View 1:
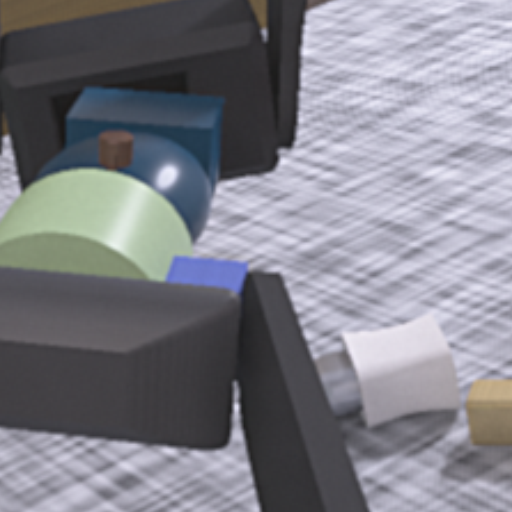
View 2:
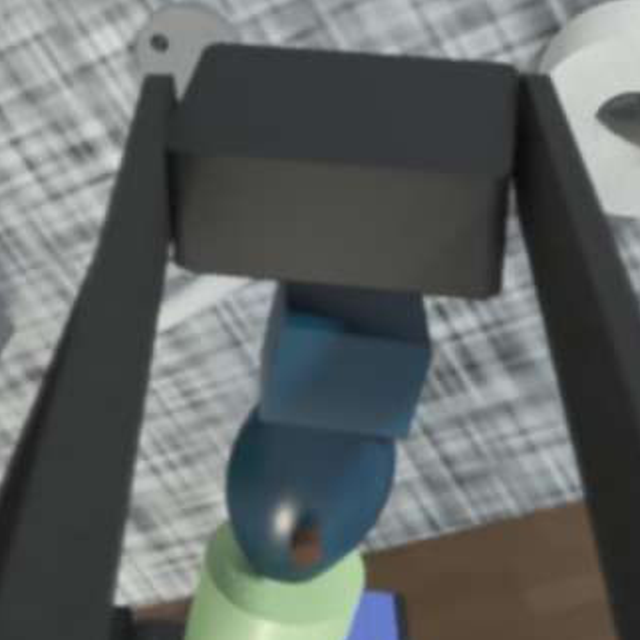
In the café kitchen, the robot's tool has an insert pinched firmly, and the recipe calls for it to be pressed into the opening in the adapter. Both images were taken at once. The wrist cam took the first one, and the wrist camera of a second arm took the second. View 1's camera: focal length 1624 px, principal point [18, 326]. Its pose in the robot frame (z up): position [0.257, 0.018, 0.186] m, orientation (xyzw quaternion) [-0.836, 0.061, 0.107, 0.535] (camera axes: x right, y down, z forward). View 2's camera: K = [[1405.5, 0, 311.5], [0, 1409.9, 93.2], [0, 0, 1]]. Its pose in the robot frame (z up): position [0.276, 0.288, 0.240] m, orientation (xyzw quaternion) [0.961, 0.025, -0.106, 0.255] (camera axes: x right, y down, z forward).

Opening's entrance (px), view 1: [125, 127]
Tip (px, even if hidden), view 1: [153, 133]
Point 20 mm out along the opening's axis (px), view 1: [136, 193]
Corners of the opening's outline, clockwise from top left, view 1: [52, 99], [185, 74], [197, 155], [67, 179]
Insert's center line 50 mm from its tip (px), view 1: [70, 306]
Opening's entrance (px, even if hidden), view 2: [328, 237]
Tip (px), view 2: [356, 305]
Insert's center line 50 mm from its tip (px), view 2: [266, 632]
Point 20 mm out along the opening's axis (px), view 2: [330, 382]
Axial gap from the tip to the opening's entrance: 7 mm
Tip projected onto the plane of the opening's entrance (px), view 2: [356, 250]
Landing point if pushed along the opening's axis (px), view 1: [148, 110]
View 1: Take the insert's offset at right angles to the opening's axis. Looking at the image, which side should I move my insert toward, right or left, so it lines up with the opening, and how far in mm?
Left, 3 mm
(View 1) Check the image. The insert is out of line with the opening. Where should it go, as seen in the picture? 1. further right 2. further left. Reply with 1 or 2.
2
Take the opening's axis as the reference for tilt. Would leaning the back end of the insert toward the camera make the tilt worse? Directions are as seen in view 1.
Yes
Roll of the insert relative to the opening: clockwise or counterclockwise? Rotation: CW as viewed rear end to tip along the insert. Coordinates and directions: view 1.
Clockwise
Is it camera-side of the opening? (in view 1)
Yes.
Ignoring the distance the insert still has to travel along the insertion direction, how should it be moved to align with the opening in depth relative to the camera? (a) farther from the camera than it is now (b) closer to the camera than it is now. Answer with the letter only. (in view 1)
a
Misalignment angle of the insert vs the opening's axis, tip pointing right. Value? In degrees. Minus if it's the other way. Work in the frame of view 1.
12
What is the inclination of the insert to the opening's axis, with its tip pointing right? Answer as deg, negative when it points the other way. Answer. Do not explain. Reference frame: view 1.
12
